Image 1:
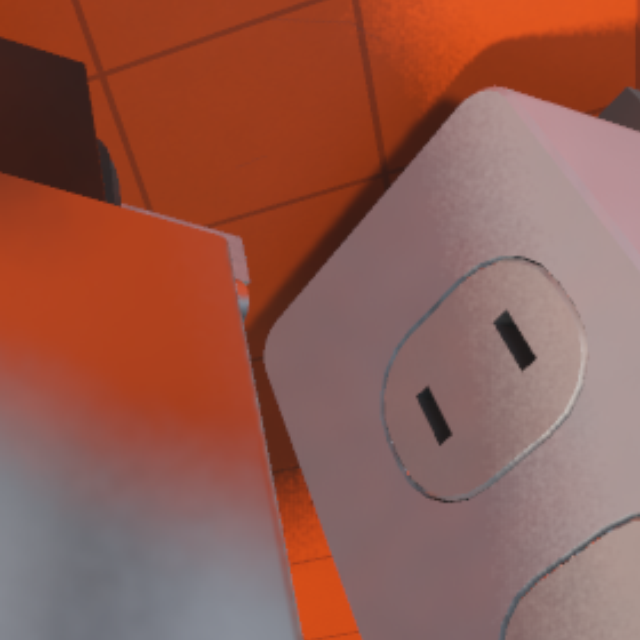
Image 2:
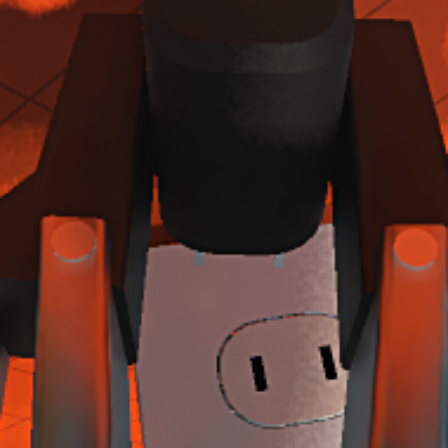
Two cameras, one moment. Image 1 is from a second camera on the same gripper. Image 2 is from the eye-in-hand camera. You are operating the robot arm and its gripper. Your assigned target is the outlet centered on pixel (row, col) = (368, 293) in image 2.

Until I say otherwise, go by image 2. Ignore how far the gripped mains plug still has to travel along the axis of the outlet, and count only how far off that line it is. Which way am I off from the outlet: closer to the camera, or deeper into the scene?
Deeper into the scene.

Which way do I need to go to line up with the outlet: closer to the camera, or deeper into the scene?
Closer to the camera.

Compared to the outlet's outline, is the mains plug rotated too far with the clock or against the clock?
with

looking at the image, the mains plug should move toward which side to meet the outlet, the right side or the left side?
the right side

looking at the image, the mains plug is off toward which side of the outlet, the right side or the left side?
the left side

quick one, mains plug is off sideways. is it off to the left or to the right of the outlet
to the left
